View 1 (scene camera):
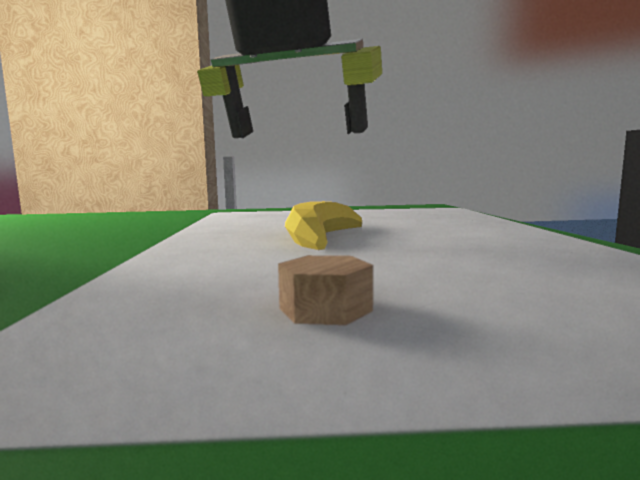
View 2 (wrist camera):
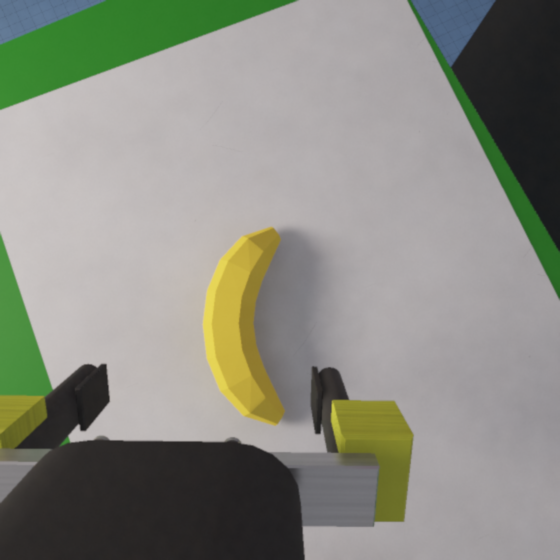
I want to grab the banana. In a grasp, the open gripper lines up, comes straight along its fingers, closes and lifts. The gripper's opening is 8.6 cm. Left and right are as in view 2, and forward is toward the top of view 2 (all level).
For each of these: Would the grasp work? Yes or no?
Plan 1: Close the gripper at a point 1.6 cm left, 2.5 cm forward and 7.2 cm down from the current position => Yes
